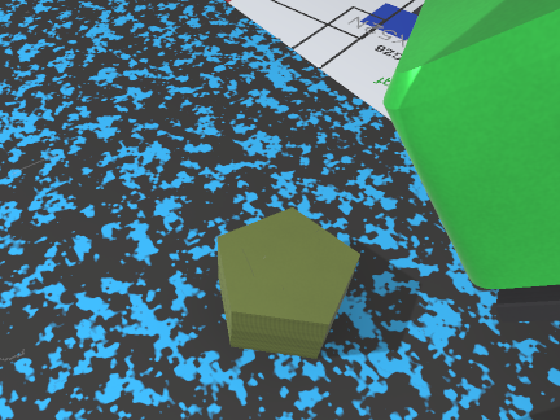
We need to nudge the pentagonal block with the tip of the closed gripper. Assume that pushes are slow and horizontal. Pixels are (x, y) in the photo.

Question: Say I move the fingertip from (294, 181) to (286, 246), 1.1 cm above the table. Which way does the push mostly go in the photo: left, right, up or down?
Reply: down

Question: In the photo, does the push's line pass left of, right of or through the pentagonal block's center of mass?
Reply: Through it

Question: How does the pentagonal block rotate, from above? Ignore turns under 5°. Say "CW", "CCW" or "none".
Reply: none
